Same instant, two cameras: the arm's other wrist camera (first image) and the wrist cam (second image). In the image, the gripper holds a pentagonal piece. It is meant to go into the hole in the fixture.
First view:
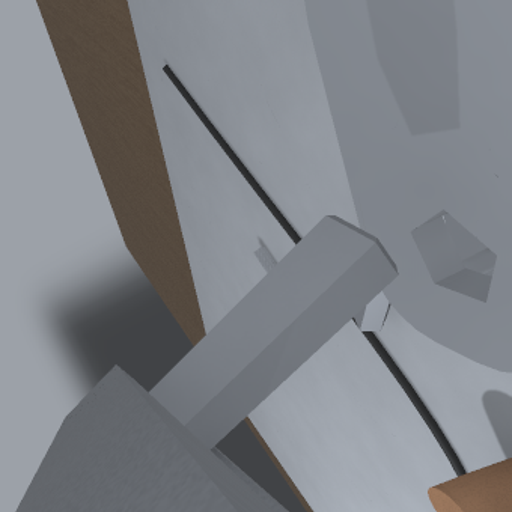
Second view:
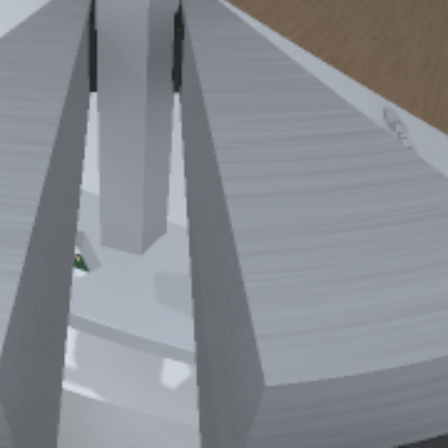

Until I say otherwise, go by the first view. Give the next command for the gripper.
Tilt the pentagonal piece's back end 19 degrees toward the top of the picture and 11 degrees toward the viewer, pivoting on its leading end. Twist it 7 degrees clockwise, as seen from its back end. Shift the pentagonal piece 10.1 mm toward the bottom of the picture and 6.4 mm away from the viewer. Then guide it straight in.
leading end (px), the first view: (360, 241)
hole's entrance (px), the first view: (452, 256)
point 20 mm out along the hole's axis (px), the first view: (351, 306)
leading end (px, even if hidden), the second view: (130, 234)
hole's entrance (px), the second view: (65, 252)
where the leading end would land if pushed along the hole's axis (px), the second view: (108, 267)
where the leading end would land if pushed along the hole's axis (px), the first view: (441, 200)

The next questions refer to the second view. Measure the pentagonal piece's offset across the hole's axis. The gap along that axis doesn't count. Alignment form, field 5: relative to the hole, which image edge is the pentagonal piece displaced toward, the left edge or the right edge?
Right edge

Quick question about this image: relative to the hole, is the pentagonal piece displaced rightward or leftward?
It's displaced rightward.
